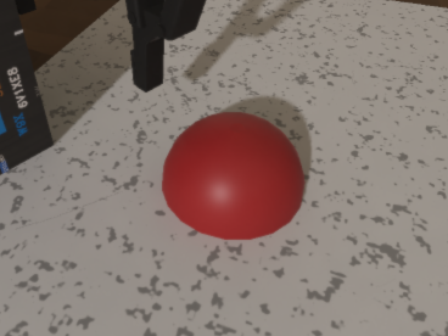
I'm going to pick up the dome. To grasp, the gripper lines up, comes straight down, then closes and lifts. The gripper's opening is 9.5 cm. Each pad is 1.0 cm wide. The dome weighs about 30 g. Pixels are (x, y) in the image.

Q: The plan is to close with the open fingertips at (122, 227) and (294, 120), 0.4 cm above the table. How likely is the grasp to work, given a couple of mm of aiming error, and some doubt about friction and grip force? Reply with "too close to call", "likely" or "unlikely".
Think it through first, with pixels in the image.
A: Way in: clear.
The fingers overlap it by 2.5 cm from their tips.
Width at the pads: 5.5 cm
Once gripped, the pads press on it about 15° from head-on.
Weight: about 30 g
Center of mass: (233, 163), 0.7 cm horizontally from the middle of where it's gripped
The pads can hold that.
Answer: likely
